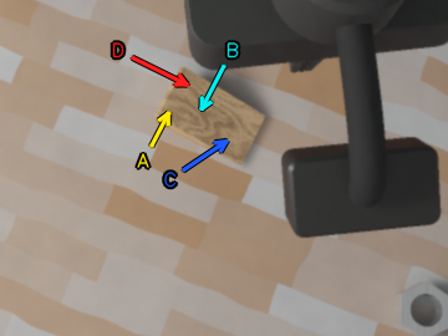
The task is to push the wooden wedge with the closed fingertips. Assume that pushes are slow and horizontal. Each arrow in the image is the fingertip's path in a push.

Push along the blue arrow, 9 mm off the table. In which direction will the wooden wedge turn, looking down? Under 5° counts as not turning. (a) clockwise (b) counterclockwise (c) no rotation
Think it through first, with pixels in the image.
The push goes from (183, 169) to (226, 141).
In the image, it goes mostly right.
The center of mass is at (199, 111).
The push's line passes below the center of mass.
Pushing right, below the center of mass, turns it counterclockwise.
Answer: b
